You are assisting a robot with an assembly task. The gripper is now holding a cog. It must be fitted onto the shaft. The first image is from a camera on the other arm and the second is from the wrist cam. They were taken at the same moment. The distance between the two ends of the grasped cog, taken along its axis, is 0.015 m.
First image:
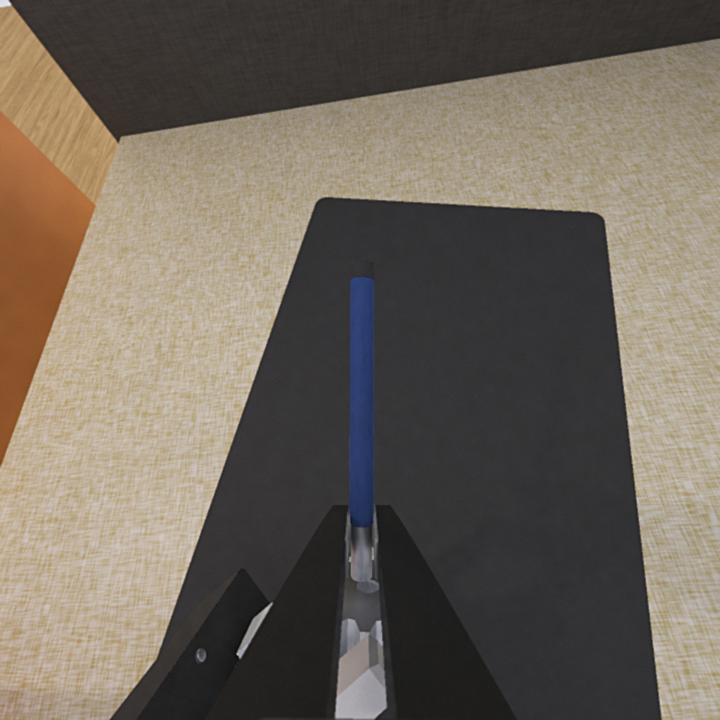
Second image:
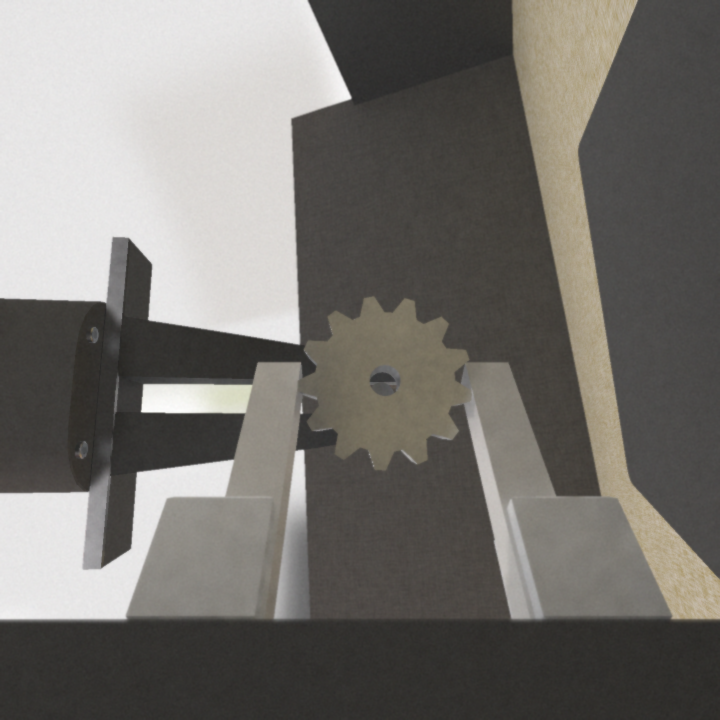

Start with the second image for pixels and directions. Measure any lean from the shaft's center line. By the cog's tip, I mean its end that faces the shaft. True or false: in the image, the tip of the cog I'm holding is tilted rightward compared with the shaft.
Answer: True
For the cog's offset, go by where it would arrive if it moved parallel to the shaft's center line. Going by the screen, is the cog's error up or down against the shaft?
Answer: The error is up on the screen.
